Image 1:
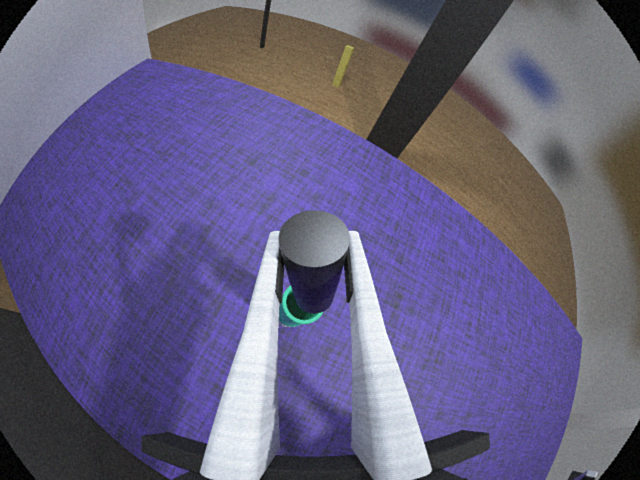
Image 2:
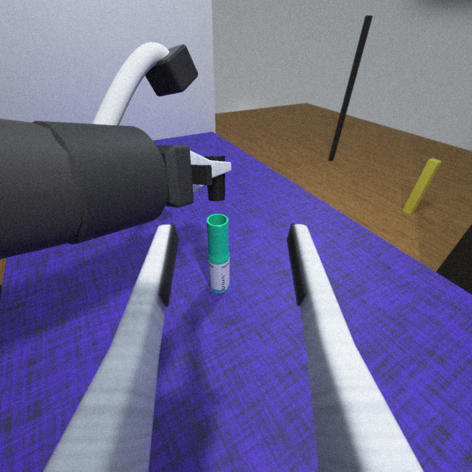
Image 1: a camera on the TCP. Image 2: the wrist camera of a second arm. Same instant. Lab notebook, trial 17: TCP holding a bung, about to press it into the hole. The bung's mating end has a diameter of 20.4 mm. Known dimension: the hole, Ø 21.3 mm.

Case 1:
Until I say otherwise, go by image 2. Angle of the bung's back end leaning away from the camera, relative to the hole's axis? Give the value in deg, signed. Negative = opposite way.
19.4
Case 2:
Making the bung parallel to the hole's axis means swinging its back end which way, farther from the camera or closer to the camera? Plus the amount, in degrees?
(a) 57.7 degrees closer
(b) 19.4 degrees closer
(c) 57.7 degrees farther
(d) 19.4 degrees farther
b
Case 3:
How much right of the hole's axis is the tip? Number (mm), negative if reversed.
0.0
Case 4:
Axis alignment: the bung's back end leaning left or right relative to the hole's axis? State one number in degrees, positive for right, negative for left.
-1.0
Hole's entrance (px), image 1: (304, 302)
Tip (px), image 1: (314, 295)
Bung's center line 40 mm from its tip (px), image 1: (314, 246)
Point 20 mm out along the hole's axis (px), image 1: (311, 297)
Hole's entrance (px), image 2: (217, 219)
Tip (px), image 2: (216, 199)
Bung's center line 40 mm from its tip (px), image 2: (215, 161)
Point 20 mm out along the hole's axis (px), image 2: (217, 205)
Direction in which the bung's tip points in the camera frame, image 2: [0.02, 0.94, 0.33]
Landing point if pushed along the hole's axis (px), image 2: (217, 219)
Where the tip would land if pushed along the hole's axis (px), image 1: (304, 302)
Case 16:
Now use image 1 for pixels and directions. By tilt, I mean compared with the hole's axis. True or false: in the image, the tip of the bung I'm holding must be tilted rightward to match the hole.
False
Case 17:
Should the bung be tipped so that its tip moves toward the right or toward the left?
Its tip should move toward the left.
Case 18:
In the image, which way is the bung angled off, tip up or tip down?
Tip down
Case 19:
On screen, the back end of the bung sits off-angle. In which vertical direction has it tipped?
Up
